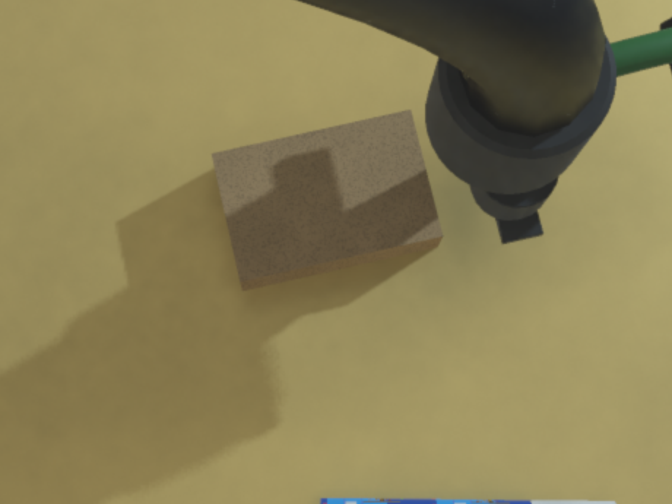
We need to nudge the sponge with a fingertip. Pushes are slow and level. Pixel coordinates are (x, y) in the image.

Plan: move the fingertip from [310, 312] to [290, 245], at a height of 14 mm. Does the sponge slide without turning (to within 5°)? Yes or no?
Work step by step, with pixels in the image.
In the image, it goes mostly up.
The center of mass is at [325, 200].
The push's line passes left of the center of mass.
Pushing up, left of the center of mass, turns it clockwise.
Answer: No
